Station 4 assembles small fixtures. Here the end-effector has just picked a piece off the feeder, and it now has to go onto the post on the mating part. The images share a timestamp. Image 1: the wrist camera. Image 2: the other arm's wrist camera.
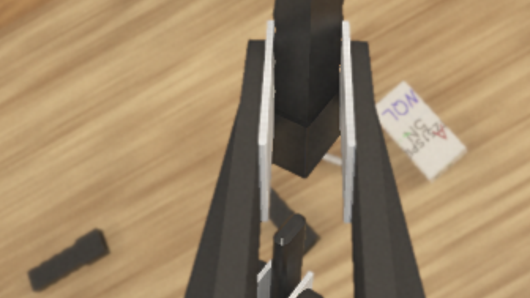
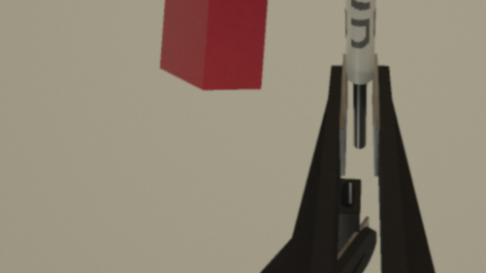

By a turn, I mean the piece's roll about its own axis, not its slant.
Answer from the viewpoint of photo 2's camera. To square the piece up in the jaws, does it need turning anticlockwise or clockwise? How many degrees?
30 degrees clockwise

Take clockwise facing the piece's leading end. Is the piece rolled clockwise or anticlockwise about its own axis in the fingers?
Anticlockwise

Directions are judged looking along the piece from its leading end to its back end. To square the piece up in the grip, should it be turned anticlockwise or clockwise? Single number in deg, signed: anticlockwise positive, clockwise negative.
-30
